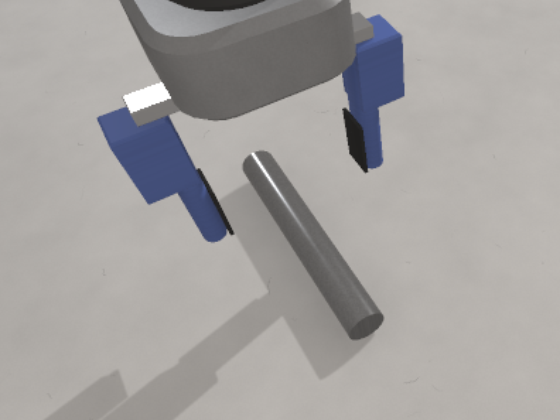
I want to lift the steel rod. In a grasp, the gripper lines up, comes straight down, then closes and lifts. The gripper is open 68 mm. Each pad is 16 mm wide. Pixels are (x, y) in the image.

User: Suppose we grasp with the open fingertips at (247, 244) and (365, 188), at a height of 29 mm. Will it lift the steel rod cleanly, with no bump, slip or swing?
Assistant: No
